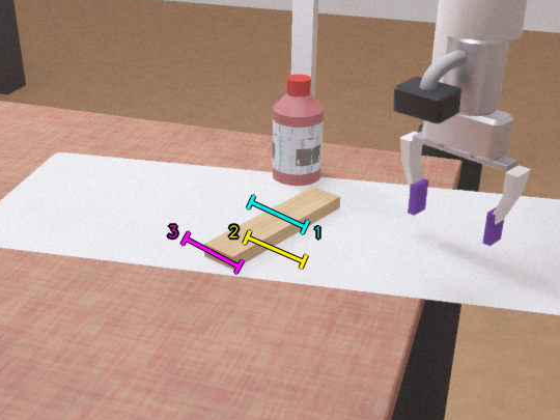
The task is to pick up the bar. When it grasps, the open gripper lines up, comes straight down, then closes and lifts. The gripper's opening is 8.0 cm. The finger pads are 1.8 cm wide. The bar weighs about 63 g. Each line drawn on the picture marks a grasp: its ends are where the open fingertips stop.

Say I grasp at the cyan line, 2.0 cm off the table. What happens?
The fingers miss it, and close on air.
